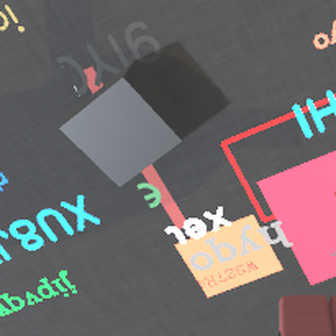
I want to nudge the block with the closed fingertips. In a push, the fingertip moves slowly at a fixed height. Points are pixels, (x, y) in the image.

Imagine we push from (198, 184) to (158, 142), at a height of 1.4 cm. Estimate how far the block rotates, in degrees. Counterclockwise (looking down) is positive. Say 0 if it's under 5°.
11
